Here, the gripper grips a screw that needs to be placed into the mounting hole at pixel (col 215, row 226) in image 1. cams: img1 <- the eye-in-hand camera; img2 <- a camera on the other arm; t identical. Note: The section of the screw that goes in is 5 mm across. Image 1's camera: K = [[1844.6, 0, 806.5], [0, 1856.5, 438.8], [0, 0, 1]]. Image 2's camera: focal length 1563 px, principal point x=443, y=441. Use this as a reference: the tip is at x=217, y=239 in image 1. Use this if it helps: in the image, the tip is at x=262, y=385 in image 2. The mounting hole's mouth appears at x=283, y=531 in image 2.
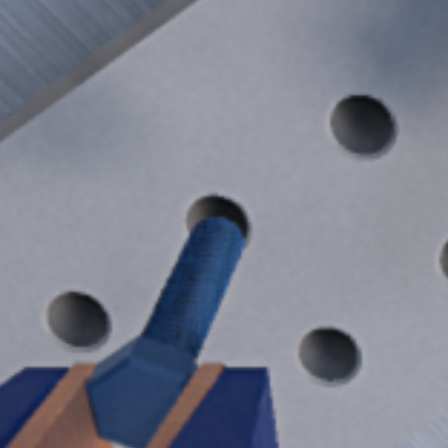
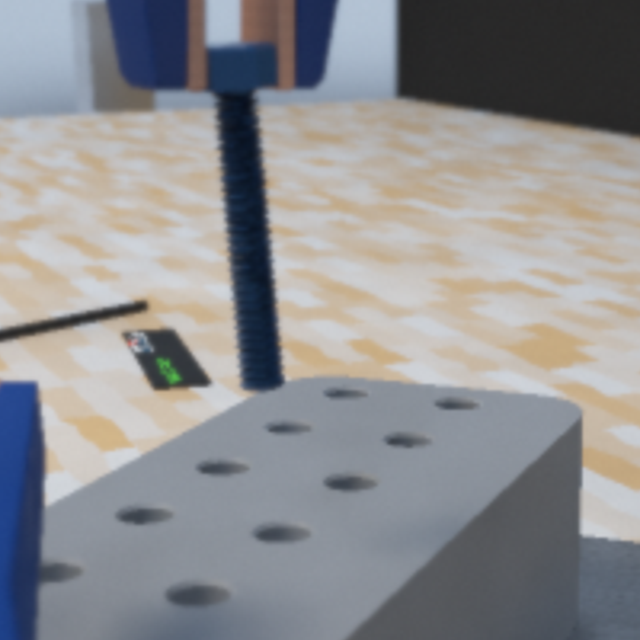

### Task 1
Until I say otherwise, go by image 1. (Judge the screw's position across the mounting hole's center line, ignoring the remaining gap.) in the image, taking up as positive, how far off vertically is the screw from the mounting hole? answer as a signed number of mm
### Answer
+5.9 mm
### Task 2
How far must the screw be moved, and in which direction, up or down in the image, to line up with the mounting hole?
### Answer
5.9 mm down
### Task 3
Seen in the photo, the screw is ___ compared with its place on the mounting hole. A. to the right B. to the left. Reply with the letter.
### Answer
A
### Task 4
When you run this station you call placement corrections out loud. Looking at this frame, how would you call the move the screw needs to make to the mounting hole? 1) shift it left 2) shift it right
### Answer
1
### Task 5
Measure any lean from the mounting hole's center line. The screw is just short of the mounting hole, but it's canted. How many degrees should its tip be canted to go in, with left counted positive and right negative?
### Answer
-3°
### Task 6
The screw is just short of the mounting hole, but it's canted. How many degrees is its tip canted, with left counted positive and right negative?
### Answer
+3°
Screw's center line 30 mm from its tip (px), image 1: x=154, y=379
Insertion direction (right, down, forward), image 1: [-0.06, -0.46, 0.89]
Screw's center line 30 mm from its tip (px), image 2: x=235, y=99
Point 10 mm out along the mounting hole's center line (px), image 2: x=280, y=448
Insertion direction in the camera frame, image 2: [0.01, 0.96, 0.29]
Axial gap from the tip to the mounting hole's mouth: 19.5 mm
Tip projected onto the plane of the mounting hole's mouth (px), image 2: x=269, y=556
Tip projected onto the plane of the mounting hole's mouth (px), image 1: x=259, y=171
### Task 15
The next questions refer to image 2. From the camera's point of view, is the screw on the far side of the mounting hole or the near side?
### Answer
The near side
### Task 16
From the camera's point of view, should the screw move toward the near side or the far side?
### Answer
Toward the far side.
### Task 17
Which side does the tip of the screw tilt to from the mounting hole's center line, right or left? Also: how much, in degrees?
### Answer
Right, 3 deg
